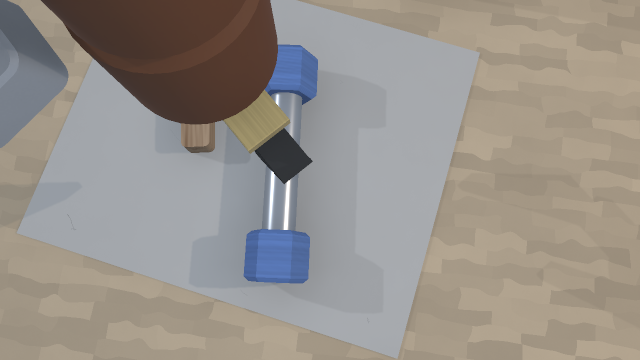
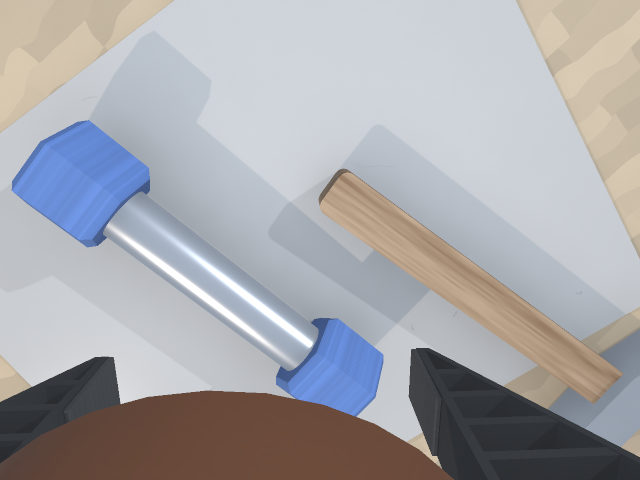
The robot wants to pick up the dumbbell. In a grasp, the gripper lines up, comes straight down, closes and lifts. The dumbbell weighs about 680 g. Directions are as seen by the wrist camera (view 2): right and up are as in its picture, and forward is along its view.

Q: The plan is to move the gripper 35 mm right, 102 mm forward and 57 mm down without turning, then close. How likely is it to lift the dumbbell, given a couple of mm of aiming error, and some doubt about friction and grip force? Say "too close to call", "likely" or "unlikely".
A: unlikely

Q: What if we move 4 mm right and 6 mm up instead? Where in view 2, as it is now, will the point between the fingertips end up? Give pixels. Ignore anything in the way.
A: (280, 352)

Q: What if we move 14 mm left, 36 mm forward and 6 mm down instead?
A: (238, 359)

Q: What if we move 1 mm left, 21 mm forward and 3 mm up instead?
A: (273, 342)

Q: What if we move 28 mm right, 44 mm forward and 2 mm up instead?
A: (360, 332)
